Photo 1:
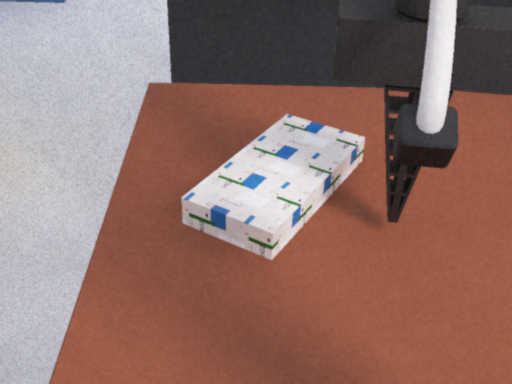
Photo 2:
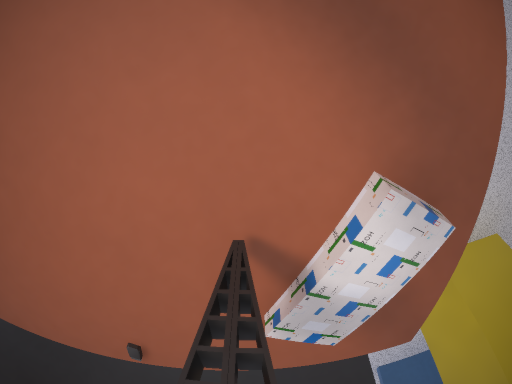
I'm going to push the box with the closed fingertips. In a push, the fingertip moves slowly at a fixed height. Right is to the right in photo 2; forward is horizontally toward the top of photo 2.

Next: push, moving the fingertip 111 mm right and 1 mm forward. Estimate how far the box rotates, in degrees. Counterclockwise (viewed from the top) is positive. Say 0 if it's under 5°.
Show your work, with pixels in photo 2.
The push goes from (238, 248) to (382, 242).
In photo 2, it goes mostly right.
The center of mass is at (353, 282).
The push's line passes above the center of mass.
Pushing right, above the center of mass, turns it clockwise.
Answer: -26
